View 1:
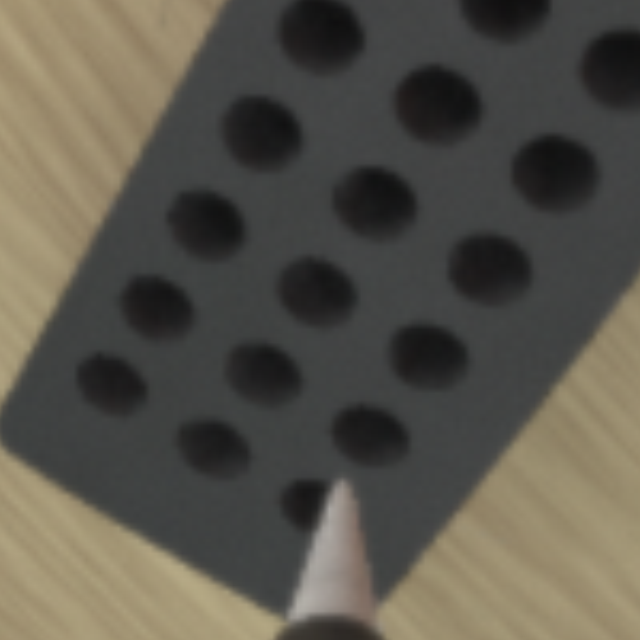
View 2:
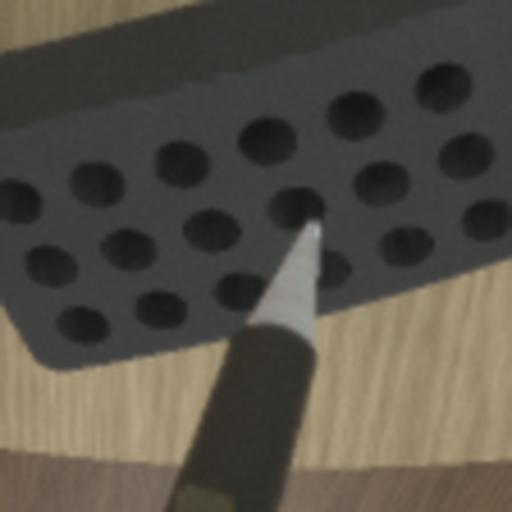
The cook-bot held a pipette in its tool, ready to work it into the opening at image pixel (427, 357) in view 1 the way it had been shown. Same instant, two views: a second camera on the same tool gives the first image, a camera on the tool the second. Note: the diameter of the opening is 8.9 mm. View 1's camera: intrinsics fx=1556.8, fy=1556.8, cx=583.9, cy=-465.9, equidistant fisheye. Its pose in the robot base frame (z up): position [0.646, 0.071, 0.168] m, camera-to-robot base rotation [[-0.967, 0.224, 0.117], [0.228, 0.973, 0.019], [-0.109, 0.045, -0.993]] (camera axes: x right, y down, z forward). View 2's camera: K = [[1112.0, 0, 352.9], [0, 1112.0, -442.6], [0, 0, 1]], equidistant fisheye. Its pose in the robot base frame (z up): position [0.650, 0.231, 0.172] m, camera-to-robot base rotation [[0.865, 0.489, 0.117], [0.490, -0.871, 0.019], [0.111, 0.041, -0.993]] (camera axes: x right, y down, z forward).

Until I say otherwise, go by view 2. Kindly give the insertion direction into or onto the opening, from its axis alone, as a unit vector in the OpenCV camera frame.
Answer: [-0.11, -0.04, 0.99]

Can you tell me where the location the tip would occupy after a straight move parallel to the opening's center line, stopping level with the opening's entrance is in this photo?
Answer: (301, 144)

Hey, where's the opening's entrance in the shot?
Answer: (268, 142)

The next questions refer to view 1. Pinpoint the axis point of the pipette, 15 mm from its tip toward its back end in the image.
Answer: (337, 573)

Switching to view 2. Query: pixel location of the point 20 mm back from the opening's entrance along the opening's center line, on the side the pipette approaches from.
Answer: (274, 219)

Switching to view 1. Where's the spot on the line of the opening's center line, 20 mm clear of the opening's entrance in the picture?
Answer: (385, 465)

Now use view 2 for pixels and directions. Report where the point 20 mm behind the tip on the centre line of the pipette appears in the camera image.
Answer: (285, 314)

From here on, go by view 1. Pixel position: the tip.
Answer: (342, 488)

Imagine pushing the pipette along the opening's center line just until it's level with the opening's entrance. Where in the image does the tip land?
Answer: (391, 375)

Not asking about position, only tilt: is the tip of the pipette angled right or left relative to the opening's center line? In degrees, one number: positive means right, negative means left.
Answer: -9

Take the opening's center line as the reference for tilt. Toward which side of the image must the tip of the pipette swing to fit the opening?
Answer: Right

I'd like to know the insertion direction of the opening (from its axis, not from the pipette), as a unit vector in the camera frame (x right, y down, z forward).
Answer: [0.11, -0.04, 0.99]

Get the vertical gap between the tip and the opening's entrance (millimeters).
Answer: 20.9

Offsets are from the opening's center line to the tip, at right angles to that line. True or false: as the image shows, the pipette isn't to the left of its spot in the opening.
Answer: False

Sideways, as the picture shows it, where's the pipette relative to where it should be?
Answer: Too far left

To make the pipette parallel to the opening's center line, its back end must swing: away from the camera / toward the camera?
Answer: Away

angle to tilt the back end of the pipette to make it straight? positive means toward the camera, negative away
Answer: -10°

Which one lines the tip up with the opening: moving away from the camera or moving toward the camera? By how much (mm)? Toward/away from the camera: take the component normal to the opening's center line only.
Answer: 4.0 mm toward

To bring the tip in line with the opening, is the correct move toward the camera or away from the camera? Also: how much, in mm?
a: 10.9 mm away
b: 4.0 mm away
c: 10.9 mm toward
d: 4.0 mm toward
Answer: d

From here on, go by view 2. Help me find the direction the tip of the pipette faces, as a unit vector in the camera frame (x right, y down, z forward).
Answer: [0.12, 0.02, 0.99]

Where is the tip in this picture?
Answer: (312, 226)

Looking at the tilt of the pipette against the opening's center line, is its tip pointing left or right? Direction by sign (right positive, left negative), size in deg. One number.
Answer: +13

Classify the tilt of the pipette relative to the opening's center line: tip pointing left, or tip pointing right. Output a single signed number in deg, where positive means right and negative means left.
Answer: +13
